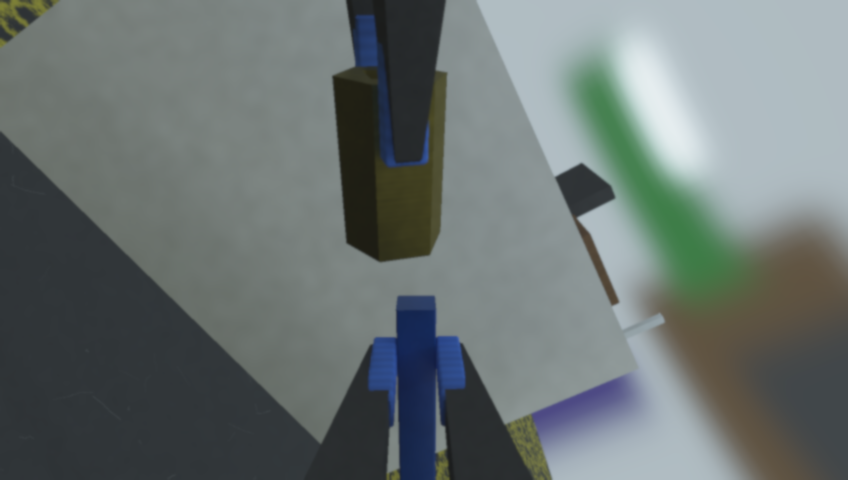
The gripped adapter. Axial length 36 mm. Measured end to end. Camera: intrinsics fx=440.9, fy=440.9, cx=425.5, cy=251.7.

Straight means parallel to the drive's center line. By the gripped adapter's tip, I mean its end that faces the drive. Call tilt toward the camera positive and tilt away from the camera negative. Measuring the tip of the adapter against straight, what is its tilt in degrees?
-15.7°
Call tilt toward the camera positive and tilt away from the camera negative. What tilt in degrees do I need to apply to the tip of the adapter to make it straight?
+15.7°
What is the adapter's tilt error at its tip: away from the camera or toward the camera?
The tip is off by 15.7° away from the camera.
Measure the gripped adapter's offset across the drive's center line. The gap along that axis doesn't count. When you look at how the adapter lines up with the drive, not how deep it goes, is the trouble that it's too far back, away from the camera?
Yes
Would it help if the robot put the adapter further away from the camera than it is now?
No
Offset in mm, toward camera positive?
-1.3 mm
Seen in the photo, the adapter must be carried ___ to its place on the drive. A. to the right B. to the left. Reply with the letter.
A
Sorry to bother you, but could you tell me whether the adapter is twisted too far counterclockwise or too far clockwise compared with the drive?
Counterclockwise
